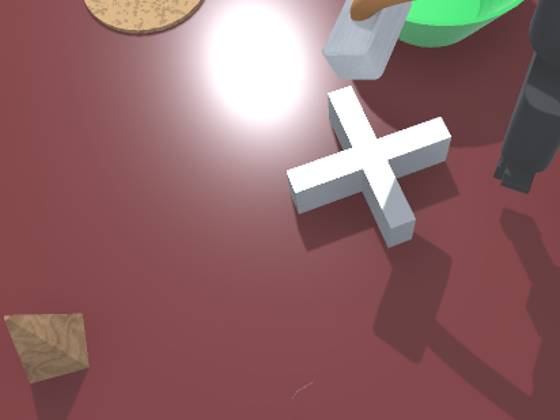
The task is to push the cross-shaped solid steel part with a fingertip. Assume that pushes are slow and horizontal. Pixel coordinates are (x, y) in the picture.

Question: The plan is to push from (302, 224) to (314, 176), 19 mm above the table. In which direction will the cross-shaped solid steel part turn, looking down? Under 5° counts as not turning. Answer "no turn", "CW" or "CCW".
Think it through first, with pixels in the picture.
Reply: In the picture, it goes mostly up.
The center of mass is at (369, 165).
The push's line passes left of the center of mass.
Pushing up, left of the center of mass, turns it clockwise.
Answer: CW
